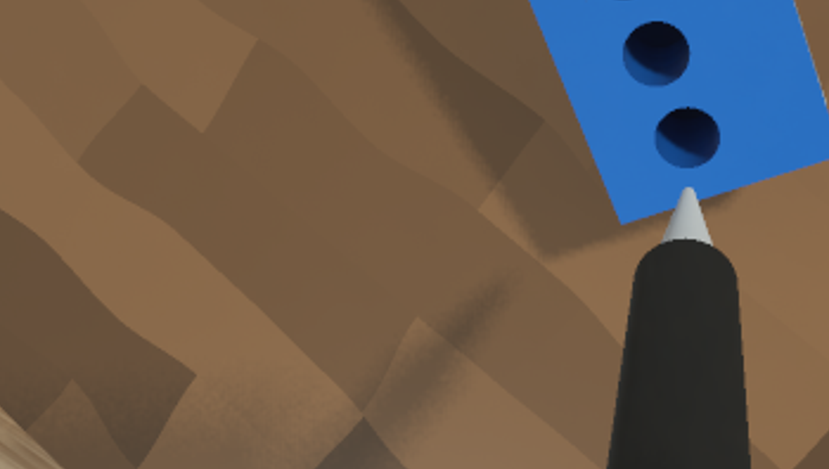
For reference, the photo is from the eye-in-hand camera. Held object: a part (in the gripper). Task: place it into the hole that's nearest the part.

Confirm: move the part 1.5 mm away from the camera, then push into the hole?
Yes. It's already straight, so go ahead.
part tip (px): [688, 192]
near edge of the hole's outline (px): [686, 107]
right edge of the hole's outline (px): [720, 137]
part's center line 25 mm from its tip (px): [685, 288]
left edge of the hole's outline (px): [654, 139]
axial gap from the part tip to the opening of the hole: 24.8 mm
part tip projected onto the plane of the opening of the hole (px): [687, 128]
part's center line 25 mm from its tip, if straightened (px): [690, 288]
